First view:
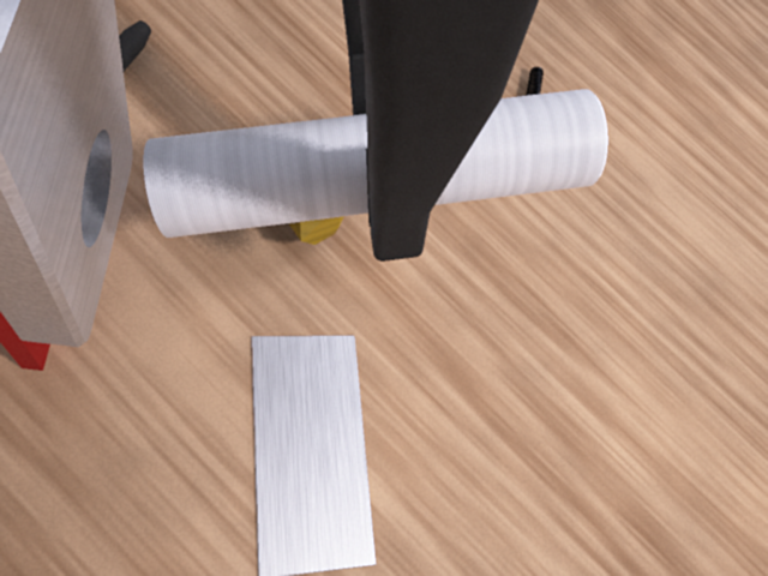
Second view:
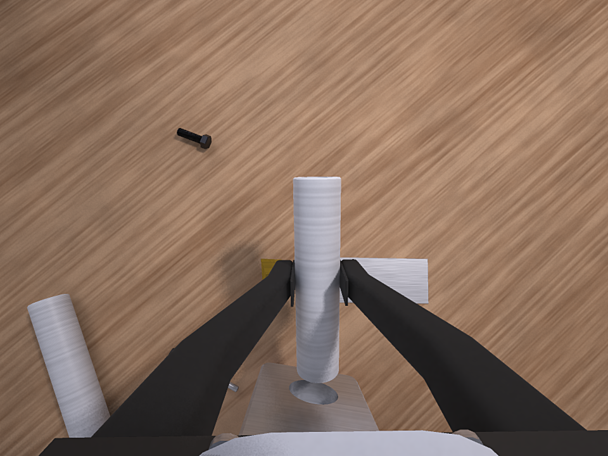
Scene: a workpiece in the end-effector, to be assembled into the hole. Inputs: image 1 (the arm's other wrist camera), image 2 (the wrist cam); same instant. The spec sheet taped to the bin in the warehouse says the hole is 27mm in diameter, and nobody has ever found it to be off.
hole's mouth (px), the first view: [97, 189]
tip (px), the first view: [160, 188]
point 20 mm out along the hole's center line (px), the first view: [188, 205]
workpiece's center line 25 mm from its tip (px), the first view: [270, 175]
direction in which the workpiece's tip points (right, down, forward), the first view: [-0.99, 0.13, -0.05]
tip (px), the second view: [317, 368]
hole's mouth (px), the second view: [313, 391]
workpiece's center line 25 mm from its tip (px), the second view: [317, 325]
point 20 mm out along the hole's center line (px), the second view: [319, 353]
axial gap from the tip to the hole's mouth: 14 mm
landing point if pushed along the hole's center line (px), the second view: [313, 395]
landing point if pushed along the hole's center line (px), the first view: [95, 177]
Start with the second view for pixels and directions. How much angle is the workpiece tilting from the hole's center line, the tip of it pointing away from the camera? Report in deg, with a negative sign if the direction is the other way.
17
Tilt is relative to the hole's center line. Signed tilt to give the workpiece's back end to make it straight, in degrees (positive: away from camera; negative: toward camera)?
+17°
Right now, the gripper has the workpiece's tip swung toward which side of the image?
Right
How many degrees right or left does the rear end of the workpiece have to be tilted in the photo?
8° right.
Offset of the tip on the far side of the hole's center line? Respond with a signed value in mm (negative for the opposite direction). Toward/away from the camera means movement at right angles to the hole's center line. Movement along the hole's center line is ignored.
-5
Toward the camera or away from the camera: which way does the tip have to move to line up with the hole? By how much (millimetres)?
5 mm away
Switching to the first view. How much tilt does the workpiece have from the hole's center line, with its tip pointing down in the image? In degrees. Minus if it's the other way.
17
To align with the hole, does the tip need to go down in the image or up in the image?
down
